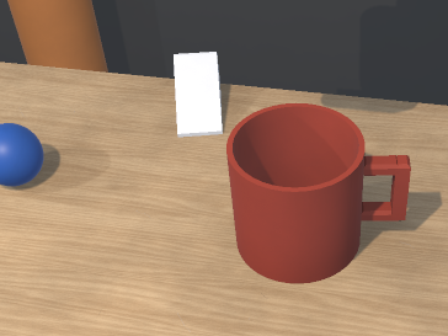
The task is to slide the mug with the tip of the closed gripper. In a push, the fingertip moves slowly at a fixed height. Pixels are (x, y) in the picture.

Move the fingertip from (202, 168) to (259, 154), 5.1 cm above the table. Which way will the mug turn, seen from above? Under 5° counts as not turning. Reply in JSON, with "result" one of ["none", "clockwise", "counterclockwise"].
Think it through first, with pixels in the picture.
In the picture, it goes mostly right.
The center of mass is at (306, 201). Projected to the push's height, it's at (306, 178).
The push's line passes above the center of mass.
Pushing right, above the center of mass, turns it clockwise.
Answer: {"result": "clockwise"}
